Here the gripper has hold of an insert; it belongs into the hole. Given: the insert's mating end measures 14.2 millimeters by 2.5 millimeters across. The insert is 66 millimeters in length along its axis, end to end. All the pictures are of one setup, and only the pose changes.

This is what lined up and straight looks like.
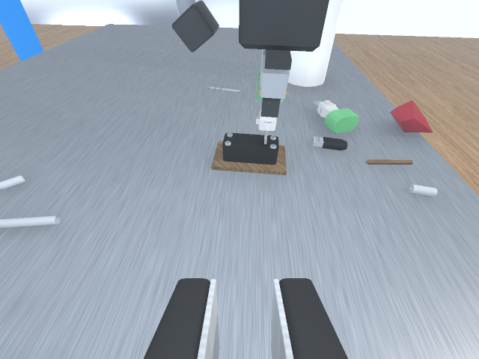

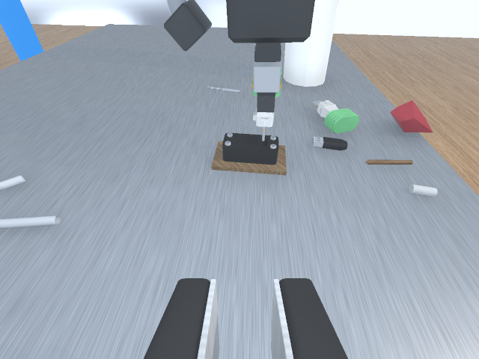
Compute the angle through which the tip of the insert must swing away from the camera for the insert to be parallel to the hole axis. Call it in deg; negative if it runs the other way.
0

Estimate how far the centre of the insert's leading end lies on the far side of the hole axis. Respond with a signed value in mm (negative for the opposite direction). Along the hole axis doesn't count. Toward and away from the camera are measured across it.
0
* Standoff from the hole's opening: 5 mm

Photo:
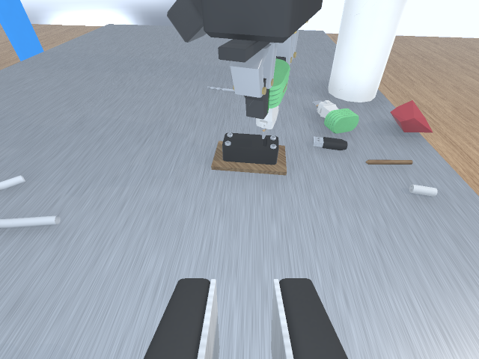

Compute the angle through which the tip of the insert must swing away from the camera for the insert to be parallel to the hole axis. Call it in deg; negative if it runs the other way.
-16

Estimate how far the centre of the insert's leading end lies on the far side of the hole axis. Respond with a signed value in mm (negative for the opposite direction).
-5
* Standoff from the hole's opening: 12 mm

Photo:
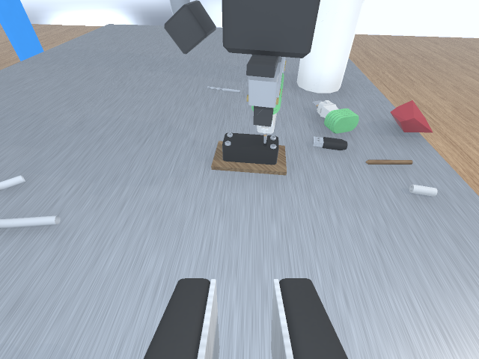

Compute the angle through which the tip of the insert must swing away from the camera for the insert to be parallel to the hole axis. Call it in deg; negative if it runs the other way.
-16

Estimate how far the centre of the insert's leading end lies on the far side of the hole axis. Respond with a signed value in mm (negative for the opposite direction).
0
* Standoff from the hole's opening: 4 mm

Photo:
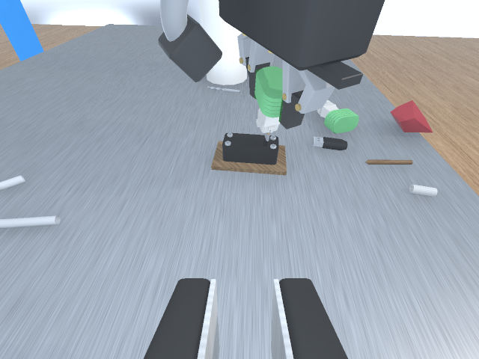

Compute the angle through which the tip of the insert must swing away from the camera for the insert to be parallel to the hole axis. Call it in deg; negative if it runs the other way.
-21

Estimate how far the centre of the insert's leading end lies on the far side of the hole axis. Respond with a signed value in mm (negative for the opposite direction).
0
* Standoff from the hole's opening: 7 mm

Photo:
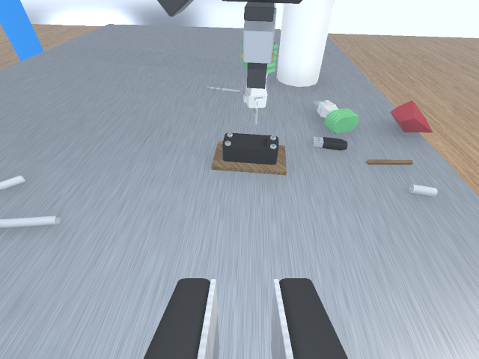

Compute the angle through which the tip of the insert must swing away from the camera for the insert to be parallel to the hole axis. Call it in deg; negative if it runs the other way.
+2

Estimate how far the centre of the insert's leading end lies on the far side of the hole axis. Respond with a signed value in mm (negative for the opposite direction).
-4
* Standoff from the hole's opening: 25 mm

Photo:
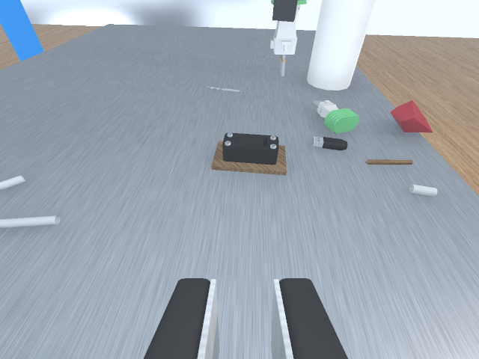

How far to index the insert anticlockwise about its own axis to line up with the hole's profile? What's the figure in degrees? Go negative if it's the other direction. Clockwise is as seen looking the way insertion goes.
-2

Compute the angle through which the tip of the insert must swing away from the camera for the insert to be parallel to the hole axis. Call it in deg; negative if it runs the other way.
+1
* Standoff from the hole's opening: 67 mm

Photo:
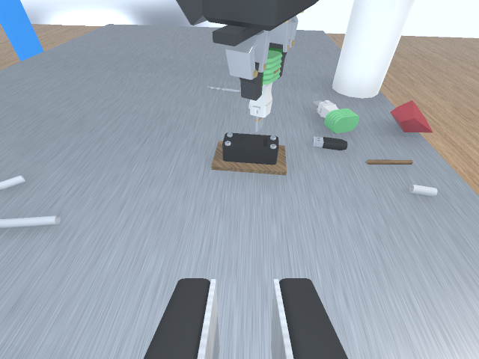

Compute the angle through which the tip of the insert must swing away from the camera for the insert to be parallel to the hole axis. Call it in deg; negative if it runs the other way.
+3

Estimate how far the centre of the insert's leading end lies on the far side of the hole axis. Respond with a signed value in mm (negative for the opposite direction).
0
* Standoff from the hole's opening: 14 mm
